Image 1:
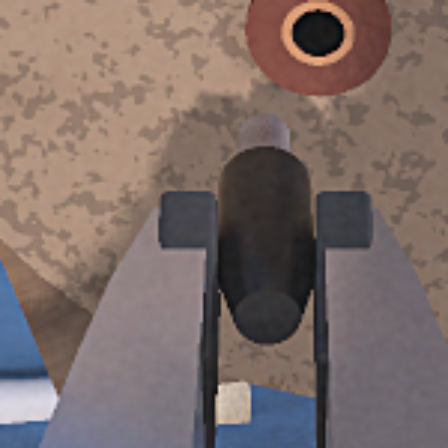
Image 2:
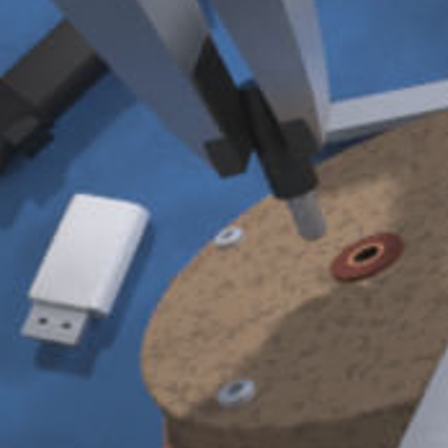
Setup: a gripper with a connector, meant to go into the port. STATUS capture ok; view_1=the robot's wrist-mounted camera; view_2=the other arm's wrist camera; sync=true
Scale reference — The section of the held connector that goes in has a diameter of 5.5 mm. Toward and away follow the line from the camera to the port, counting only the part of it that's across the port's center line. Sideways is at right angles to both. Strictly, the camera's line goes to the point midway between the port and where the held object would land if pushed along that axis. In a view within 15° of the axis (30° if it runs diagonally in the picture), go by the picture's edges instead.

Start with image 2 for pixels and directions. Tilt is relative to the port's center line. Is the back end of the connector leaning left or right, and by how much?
Right, 5°

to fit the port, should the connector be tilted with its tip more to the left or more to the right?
right

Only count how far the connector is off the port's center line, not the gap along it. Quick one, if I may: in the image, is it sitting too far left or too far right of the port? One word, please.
left

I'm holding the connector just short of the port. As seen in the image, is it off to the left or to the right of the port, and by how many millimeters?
To the left, 7.1 mm

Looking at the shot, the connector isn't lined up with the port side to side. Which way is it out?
Left

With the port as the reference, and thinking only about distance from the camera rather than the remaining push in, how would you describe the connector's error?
Closer to the camera than the target

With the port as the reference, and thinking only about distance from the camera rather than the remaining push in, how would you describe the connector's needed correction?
Further from the camera
